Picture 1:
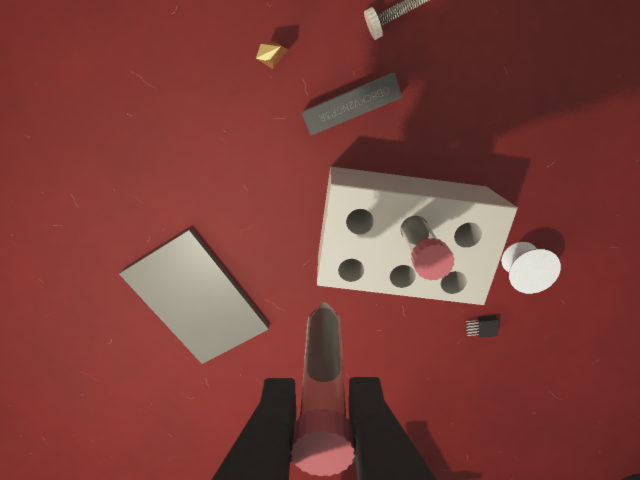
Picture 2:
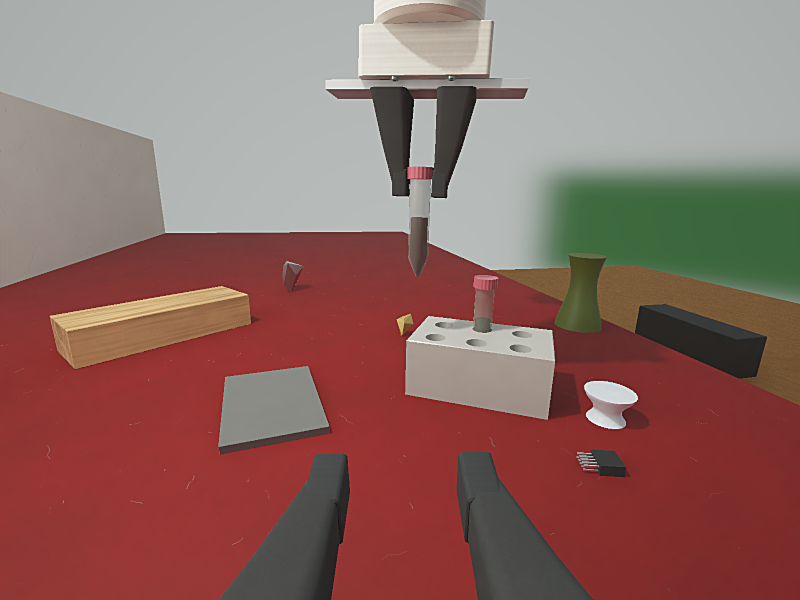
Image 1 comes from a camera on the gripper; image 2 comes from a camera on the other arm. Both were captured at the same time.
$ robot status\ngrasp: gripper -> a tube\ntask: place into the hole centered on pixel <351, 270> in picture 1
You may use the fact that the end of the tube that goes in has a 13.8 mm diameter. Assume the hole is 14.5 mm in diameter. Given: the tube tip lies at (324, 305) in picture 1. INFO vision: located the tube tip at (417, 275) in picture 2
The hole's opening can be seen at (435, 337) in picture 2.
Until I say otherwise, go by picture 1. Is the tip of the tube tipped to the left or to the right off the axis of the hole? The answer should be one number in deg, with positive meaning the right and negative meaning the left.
0
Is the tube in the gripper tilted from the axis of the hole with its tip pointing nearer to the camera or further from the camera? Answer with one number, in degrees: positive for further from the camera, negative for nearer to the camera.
0
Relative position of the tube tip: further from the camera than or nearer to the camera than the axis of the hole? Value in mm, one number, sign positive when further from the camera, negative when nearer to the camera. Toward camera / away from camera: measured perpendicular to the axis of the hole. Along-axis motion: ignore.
-5.9
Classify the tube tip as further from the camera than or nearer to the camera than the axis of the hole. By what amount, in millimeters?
5.9 mm nearer
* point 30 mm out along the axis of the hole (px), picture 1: (355, 299)
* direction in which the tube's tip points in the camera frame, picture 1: [0.02, -0.38, 0.93]
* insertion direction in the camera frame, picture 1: [0.02, -0.38, 0.92]
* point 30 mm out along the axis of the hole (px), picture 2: (437, 296)
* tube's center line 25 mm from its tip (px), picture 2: (418, 239)
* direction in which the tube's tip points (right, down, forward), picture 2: [-0.02, 0.97, 0.26]
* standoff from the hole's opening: 42.6 mm
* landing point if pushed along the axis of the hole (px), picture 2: (415, 333)
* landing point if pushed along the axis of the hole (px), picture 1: (324, 262)
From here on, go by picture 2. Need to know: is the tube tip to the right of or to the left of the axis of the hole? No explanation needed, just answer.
left
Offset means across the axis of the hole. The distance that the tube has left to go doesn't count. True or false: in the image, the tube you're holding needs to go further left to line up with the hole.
False
